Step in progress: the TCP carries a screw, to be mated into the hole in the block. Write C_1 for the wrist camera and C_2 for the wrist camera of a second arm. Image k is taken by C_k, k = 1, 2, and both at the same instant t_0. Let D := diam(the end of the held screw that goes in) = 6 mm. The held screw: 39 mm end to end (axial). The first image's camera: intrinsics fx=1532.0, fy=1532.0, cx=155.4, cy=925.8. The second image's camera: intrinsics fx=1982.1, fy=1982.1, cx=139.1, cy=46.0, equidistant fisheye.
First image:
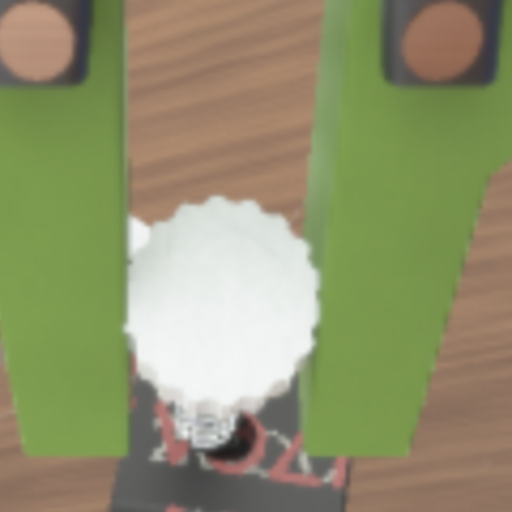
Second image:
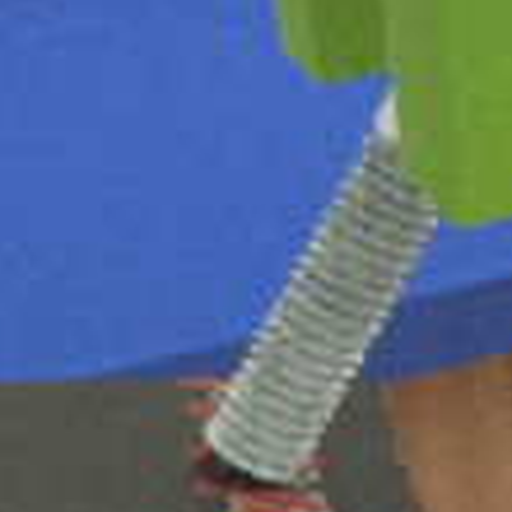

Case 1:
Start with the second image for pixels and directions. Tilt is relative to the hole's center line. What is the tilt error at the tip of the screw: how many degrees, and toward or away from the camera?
7° toward the camera
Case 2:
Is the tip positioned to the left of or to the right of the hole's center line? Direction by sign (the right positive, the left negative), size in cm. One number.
0.02
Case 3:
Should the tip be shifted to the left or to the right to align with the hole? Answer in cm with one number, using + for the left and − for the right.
0.02
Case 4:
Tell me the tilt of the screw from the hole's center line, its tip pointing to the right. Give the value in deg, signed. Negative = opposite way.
-26
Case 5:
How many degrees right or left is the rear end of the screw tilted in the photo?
26° right.
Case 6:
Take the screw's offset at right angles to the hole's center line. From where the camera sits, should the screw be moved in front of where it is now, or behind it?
behind
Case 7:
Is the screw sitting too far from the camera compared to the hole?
No
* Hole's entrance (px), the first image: (224, 434)
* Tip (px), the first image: (205, 417)
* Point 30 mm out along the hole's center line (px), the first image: (249, 193)
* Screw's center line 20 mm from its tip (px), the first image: (212, 366)
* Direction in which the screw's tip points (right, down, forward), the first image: [0.00, -0.11, 0.99]
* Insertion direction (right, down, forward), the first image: [-0.02, 0.34, 0.94]
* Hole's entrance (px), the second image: (246, 468)
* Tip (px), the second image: (249, 454)
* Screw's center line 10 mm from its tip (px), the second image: (334, 303)
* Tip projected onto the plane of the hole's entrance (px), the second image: (248, 485)
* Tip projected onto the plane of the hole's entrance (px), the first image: (204, 431)
